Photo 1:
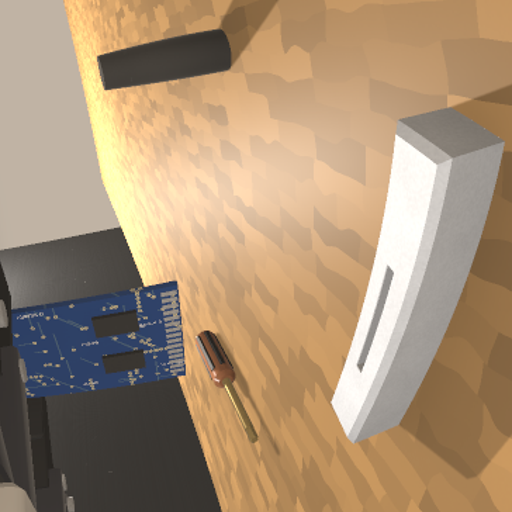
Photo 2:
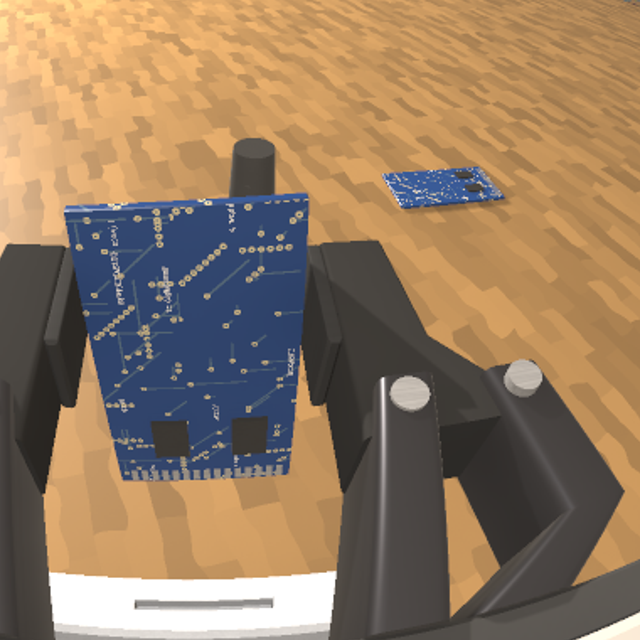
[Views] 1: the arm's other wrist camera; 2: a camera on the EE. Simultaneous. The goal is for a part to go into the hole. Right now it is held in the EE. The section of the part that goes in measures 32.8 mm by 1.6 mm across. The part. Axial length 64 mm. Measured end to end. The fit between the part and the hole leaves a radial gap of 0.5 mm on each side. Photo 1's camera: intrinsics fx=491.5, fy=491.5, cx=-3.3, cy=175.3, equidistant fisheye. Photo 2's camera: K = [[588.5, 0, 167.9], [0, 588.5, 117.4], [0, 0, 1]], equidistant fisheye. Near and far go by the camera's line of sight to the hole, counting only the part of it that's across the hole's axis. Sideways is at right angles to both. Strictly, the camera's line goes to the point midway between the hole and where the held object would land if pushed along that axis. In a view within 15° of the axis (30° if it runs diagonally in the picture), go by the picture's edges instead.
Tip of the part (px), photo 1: (182, 332)
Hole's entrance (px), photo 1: (374, 323)
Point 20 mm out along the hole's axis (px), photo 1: (302, 348)
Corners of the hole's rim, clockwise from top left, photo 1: (387, 265), (393, 272), (360, 372), (356, 365)
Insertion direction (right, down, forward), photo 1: [0.97, -0.20, -0.16]
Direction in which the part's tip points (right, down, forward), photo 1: [0.95, -0.21, -0.25]
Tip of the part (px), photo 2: (205, 476)
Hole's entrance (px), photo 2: (204, 605)
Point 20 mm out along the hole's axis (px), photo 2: (206, 582)
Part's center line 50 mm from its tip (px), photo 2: (191, 287)
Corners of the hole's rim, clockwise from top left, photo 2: (135, 599), (273, 598), (274, 607), (134, 609)
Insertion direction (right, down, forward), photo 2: [0.03, 0.90, 0.44]
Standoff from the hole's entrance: 45.5 mm
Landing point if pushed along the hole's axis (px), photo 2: (202, 555)
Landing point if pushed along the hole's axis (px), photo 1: (347, 286)
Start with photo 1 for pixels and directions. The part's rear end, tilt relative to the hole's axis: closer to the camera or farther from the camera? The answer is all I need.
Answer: Farther
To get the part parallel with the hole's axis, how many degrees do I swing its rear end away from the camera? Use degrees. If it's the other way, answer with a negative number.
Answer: -5
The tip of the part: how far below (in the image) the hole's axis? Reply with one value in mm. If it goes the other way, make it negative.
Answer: -11.0
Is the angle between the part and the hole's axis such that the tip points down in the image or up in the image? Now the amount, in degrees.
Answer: Down, 2°
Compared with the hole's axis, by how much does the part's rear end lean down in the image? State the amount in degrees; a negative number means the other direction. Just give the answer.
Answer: -2
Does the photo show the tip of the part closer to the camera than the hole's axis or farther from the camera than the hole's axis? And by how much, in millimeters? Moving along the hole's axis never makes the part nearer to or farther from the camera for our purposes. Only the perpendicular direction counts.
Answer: Farther, 9.6 mm
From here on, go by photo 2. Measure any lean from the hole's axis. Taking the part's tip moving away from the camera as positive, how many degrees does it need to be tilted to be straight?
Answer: 4°
